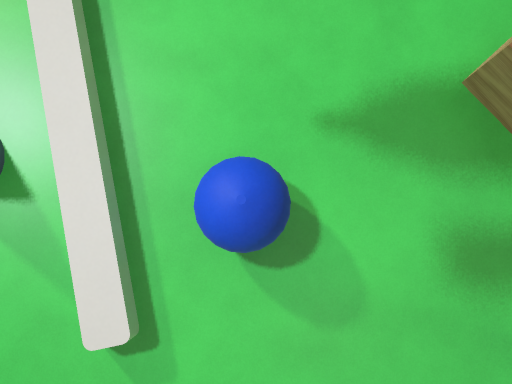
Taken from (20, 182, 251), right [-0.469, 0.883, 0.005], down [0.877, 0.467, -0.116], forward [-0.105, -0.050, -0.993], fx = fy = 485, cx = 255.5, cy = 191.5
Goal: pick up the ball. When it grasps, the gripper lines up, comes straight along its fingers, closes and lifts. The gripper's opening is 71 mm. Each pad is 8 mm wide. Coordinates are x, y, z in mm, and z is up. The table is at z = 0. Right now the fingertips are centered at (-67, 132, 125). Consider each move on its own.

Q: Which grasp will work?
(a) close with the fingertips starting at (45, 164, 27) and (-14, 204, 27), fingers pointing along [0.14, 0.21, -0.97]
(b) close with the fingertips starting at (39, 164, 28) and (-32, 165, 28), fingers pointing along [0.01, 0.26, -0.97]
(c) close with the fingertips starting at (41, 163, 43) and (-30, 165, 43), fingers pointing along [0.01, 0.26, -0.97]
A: (b)

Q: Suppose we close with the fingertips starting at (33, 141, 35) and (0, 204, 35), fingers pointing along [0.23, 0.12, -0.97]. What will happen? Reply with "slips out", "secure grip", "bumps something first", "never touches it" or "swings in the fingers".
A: slips out

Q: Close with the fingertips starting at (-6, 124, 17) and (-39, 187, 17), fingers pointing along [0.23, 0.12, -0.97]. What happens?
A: The fingers miss it, and close on air.

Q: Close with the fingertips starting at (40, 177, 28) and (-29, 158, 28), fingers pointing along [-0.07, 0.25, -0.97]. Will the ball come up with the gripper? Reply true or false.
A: true
